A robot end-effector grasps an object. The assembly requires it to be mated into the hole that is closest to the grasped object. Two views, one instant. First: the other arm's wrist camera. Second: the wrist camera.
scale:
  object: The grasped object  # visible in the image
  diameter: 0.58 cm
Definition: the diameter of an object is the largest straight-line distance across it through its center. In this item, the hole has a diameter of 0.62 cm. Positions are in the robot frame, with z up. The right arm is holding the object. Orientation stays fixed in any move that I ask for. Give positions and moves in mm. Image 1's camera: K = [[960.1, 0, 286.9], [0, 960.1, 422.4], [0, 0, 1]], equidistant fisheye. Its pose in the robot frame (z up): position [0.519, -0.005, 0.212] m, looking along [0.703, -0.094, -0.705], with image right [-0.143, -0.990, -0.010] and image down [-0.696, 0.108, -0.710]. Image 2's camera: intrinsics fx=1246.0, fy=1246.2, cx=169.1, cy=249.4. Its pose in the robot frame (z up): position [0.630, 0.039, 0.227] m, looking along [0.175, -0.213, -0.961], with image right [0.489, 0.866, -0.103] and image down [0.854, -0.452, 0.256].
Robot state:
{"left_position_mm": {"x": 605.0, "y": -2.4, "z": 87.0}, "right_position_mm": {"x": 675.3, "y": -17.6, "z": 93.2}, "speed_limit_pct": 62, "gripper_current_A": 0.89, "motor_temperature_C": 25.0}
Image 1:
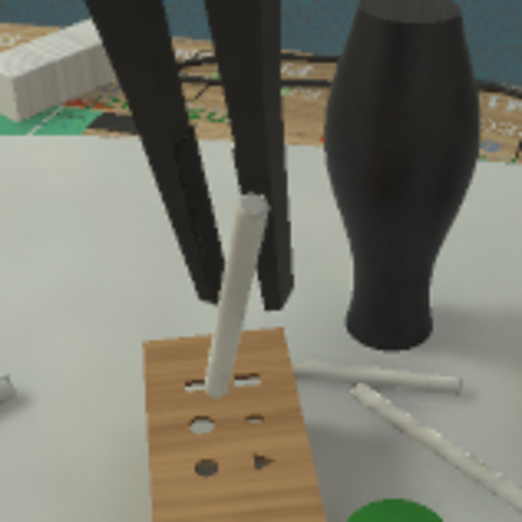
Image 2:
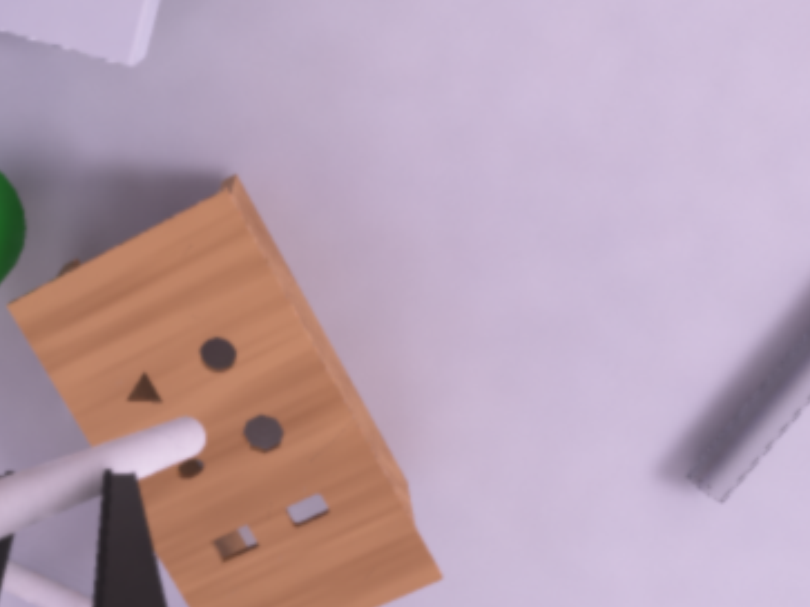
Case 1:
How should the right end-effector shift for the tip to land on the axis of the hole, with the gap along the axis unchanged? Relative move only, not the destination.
{"x": -1.9, "y": 4.1, "z": 0.0}
